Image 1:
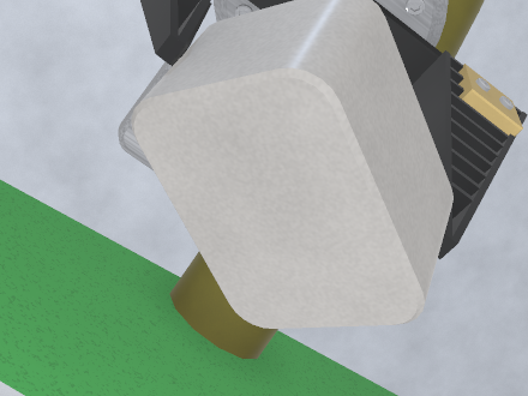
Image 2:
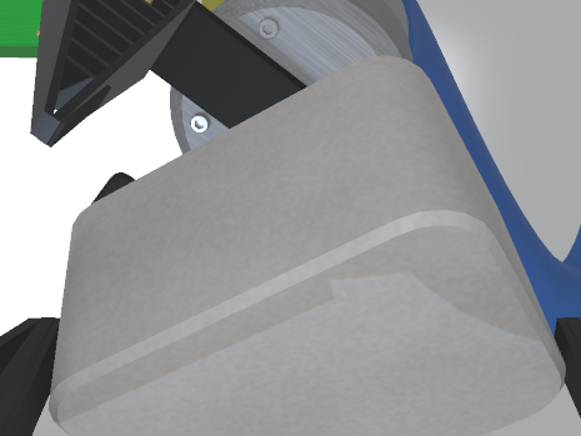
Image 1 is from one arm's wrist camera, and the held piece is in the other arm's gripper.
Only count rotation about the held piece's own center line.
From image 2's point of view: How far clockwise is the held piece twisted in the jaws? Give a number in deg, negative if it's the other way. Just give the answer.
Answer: -29

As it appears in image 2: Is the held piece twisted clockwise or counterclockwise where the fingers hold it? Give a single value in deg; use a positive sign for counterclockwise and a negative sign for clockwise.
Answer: 29

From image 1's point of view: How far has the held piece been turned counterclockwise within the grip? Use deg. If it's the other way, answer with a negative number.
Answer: -29

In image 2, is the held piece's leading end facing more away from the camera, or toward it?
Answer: Away
